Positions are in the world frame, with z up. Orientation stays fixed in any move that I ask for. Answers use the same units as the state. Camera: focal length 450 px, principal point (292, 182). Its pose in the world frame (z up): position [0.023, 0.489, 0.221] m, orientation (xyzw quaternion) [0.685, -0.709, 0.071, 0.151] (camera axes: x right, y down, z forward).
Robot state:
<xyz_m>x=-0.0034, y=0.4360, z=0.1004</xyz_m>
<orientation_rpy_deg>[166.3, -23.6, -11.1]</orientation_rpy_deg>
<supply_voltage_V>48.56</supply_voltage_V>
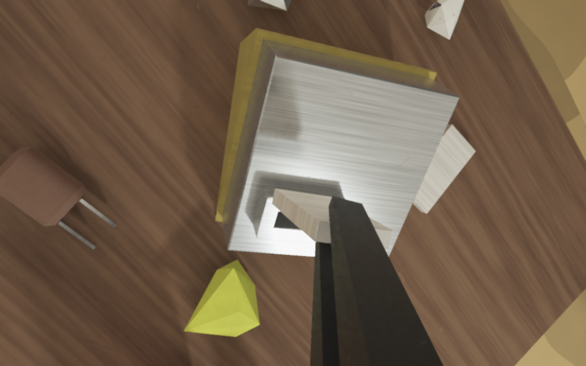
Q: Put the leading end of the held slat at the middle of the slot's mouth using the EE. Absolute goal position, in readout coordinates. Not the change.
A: x=-0.0161, y=0.4287, z=0.0815
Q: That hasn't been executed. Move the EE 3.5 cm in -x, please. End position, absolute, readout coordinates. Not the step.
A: x=-0.0384, y=0.4360, z=0.1004
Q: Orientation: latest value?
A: [166.3, -23.6, -11.1]
